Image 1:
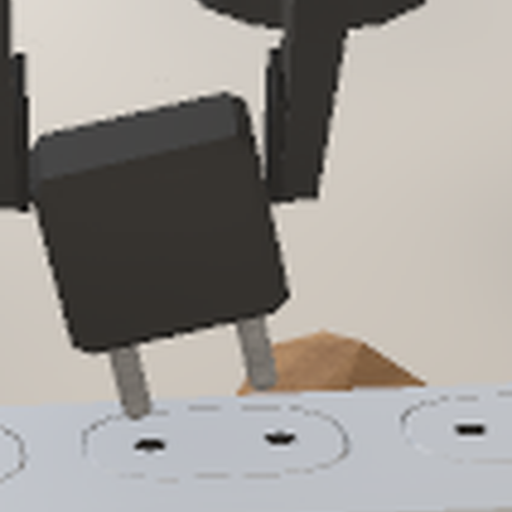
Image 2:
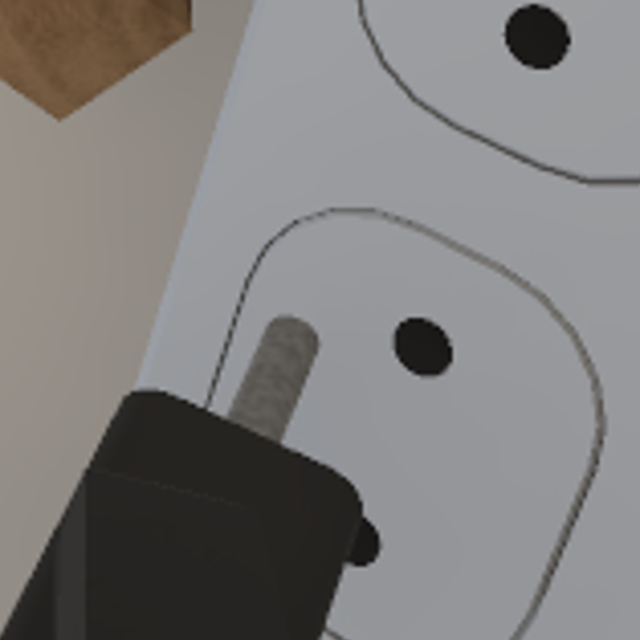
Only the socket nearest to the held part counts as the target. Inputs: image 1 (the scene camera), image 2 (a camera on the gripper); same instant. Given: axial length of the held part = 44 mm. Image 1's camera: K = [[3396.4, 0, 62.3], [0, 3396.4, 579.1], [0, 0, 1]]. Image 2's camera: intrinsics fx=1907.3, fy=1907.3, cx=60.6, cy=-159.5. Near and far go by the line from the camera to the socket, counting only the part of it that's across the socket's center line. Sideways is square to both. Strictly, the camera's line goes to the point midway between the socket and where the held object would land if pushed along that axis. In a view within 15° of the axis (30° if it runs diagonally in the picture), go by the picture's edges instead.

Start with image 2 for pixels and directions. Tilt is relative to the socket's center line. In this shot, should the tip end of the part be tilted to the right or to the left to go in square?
It should be tilted to the right.

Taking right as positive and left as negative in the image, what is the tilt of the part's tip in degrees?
-15°

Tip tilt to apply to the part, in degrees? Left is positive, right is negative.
-15°

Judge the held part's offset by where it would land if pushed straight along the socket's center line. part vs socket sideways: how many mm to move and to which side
9 mm, right

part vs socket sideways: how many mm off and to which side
9 mm, left

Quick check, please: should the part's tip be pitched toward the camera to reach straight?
No

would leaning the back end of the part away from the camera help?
no

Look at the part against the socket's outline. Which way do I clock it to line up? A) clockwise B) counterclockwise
B

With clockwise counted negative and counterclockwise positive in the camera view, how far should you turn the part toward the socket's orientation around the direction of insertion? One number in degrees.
+3°

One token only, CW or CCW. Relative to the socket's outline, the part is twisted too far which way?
CW
